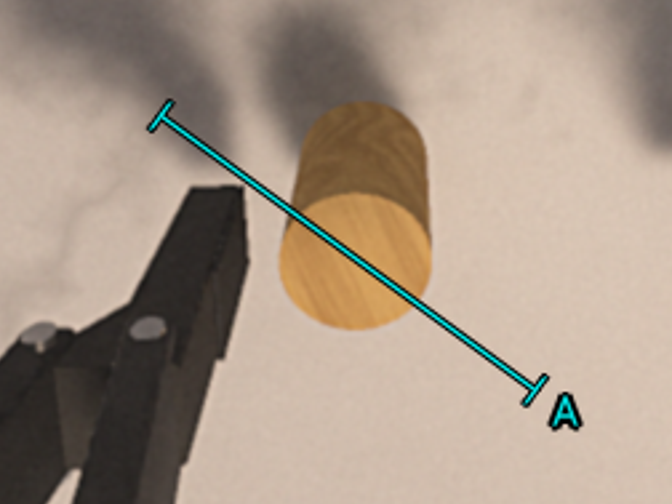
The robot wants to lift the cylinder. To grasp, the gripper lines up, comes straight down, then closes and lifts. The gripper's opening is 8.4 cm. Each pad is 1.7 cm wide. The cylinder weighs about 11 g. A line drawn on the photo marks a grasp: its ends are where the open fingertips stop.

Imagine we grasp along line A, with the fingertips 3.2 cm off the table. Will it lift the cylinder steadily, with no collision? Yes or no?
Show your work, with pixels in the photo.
Open fingertips: (160, 115) and (535, 390)
Way in: clear.
The fingers overlap it by 0.3 cm from their tips.
Width at the pads: 2.5 cm
Once gripped, the pads press on it head-on.
Weight: about 11 g
Center of mass: (360, 206), 0.1 cm horizontally from the middle of where it's gripped
The pads can hold that.
Answer: Yes
